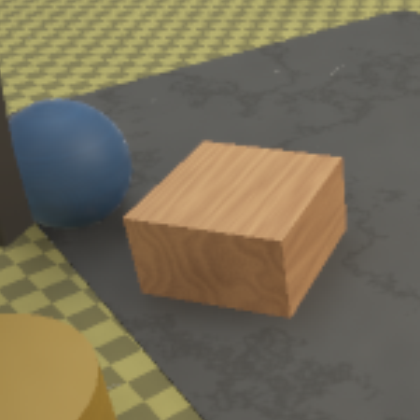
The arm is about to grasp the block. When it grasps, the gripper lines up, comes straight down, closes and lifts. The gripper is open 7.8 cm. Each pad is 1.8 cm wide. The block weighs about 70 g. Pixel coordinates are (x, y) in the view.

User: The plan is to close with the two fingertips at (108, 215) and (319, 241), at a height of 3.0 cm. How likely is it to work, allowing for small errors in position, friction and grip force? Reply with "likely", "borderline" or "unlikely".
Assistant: borderline
